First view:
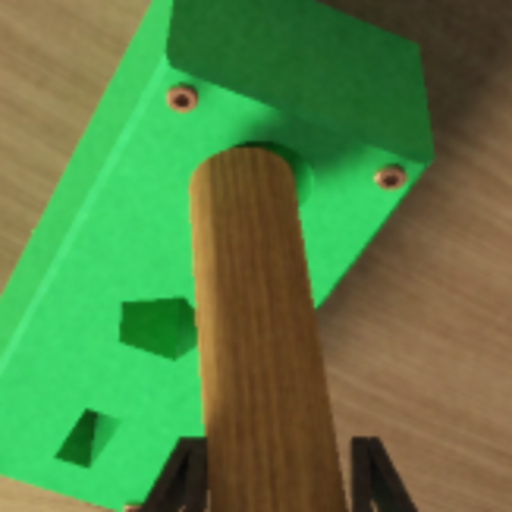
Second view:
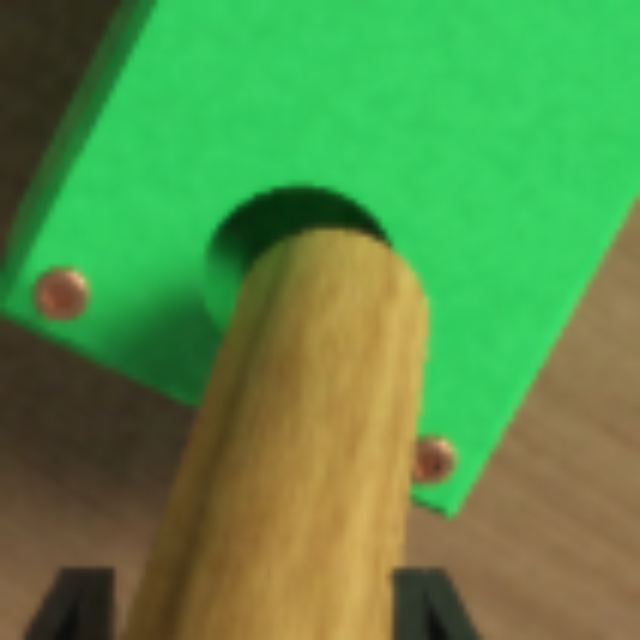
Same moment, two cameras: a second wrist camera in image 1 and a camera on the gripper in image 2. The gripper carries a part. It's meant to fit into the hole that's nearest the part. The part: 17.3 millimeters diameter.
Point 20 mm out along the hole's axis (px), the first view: (257, 267)
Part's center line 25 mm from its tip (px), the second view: (306, 433)
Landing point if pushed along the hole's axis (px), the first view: (242, 170)
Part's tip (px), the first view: (241, 187)

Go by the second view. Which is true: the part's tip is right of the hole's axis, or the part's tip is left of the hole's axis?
Right

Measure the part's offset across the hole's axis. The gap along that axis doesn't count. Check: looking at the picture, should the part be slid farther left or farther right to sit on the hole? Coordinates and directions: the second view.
Farther left
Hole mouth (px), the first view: (260, 181)
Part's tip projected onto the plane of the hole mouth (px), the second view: (330, 302)
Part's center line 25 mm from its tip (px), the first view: (254, 299)

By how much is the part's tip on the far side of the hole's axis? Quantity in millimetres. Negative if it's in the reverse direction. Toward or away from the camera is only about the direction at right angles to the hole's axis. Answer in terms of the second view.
2.7
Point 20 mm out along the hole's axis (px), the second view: (301, 359)
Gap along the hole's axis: 4.2 mm

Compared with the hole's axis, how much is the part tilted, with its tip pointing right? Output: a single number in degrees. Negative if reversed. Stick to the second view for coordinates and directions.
6
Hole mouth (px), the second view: (299, 277)
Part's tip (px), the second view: (331, 319)
